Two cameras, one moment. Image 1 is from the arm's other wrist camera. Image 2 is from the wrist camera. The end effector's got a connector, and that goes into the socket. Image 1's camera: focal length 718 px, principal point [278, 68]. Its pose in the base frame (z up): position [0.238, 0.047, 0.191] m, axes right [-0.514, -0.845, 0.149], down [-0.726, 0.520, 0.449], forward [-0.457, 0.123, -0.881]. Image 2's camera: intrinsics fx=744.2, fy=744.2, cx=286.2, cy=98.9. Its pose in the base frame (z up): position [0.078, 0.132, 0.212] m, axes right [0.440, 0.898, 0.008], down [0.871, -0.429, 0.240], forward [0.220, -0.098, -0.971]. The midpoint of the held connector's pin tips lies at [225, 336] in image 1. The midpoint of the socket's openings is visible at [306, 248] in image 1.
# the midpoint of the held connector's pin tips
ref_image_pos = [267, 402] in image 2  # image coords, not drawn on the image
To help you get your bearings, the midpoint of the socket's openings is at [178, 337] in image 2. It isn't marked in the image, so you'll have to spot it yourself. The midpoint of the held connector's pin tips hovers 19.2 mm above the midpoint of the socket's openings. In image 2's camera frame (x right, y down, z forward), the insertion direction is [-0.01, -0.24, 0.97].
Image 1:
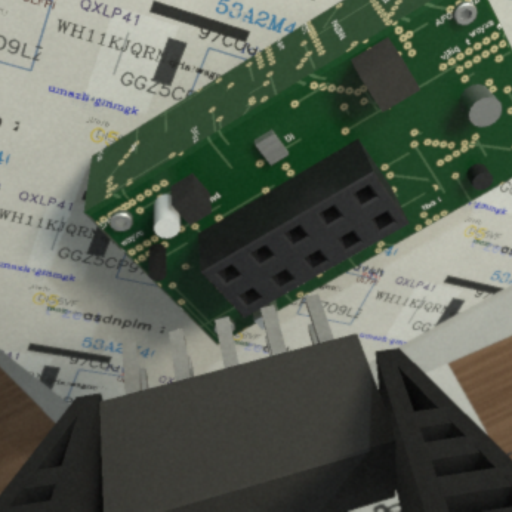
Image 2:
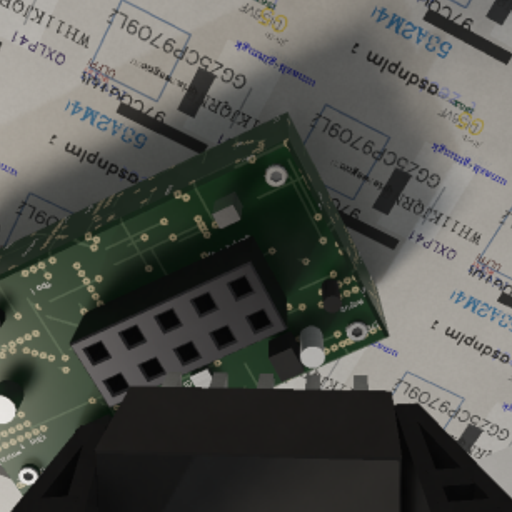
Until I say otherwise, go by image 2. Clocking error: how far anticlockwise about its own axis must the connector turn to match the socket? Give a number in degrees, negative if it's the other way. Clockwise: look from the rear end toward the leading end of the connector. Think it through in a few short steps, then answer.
Across its leading end, its midline runs from [169, 400] to [367, 404]
Matched to the socket, that would run from [179, 440] to [357, 363]
So it's rolled about 25° clockwise
Final answer: 25
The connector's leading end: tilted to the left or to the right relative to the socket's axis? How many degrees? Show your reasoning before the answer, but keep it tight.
Leading end at [267, 402]
20 mm back along its center line: [254, 472]
If it were straight, that would be at [265, 489]
The difference has a component of 12.7 px to the left
At about 6.82 px/mm, that's 12.7 / 6.82 = 1.9 mm
Its rear end leans asin(1.9 / 20) = 5° that way, so its leading end points to the right
Final answer: Right, 5 degrees
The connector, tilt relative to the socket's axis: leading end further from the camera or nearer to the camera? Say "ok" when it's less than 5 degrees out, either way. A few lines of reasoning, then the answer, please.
Leading end at [267, 402]
20 mm back along its center line: [254, 472]
If it were straight, that would be at [265, 489]
The difference has a component of 14.4 px nearer to the camera
At about 5.81 px/mm, that's 14.4 / 5.81 = 2.5 mm
Its rear end leans asin(2.5 / 20) = 7° that way, so its leading end points further from the camera
Final answer: Further
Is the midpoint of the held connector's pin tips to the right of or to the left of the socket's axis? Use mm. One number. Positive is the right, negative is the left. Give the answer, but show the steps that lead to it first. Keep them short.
Leading end at [267, 402], socket at [178, 337]
Gap along the axis ≈ 19.2 mm
Pushed straight in, it lands at [269, 340]
Its miss has a component of 90.7 px to the right
Scale that way ≈ 5.07 px/mm
Offset = 90.7 / 5.07 = 17.9 mm
Final answer: 17.9
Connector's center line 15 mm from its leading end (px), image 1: [242, 416]
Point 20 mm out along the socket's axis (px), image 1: [327, 324]
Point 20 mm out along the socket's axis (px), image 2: [162, 401]
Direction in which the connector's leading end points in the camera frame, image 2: [0.07, -0.11, 0.99]
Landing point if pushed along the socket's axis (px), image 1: [217, 261]
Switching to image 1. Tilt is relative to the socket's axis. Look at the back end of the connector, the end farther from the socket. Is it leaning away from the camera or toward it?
Away
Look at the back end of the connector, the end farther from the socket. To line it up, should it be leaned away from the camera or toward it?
Toward it
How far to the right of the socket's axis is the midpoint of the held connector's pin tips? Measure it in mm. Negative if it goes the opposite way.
-17.9
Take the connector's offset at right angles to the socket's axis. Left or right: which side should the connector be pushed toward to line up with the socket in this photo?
right
